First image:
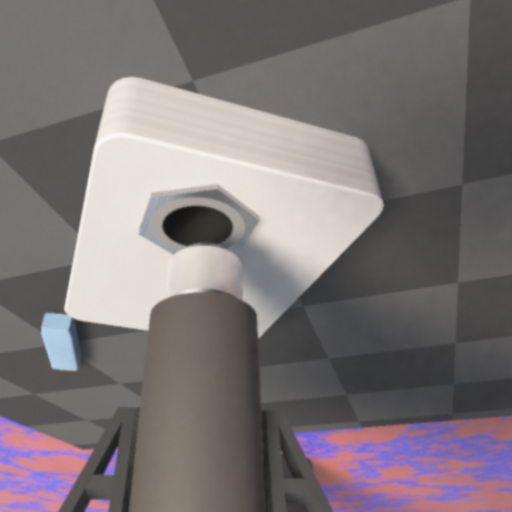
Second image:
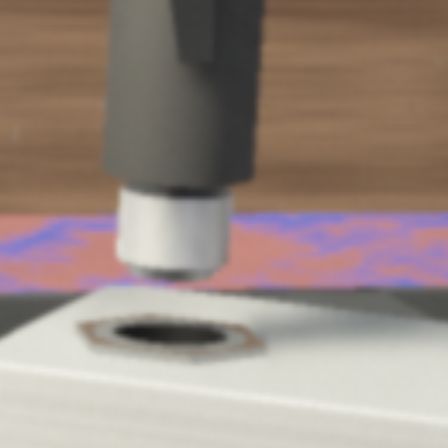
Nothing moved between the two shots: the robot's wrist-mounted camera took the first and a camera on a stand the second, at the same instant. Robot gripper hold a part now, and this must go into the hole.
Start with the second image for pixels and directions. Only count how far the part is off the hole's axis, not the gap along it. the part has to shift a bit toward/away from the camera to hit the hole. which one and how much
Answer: toward, 2.0 mm

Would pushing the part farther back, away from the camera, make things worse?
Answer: Yes
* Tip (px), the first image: x=205, y=257
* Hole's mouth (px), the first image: x=197, y=227
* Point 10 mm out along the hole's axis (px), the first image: x=195, y=266
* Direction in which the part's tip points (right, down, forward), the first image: [0.01, -0.78, 0.63]
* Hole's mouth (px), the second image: x=170, y=334
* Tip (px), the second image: x=172, y=274
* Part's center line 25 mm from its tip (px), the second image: x=182, y=92
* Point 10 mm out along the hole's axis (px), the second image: x=174, y=262
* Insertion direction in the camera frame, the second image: [-0.06, 0.97, 0.23]
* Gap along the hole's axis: 7.9 mm
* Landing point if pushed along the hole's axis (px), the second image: x=168, y=331
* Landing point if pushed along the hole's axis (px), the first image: x=206, y=227

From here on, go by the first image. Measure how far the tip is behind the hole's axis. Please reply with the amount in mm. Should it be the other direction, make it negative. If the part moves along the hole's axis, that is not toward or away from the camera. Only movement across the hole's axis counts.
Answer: -0.3

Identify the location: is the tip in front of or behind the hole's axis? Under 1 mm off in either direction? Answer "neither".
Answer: neither
